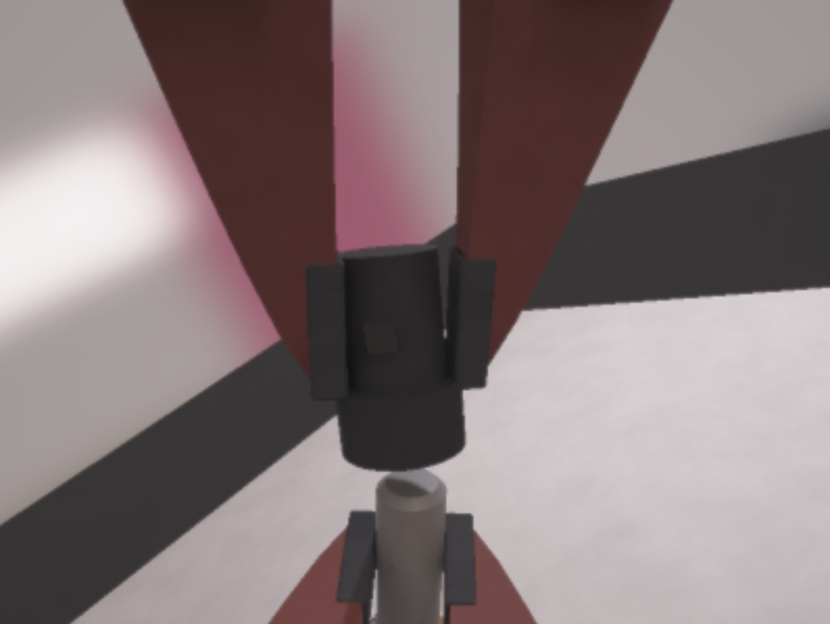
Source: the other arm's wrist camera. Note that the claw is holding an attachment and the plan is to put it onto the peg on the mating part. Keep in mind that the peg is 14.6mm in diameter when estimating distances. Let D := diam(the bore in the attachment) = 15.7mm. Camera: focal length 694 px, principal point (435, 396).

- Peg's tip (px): (411, 481)
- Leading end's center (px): (404, 446)
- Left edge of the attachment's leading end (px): (342, 452)
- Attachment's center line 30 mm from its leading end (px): (389, 295)
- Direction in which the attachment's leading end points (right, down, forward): [0.08, 0.95, 0.30]
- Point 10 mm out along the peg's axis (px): (412, 439)
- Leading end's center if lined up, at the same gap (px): (412, 445)

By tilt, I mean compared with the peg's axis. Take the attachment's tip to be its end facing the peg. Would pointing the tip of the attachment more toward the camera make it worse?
Yes

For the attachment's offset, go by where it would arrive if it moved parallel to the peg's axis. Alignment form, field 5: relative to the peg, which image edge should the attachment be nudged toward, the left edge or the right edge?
Right edge

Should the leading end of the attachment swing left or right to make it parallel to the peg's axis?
Left

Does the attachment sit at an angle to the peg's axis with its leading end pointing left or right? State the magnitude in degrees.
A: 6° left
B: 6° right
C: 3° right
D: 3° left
B
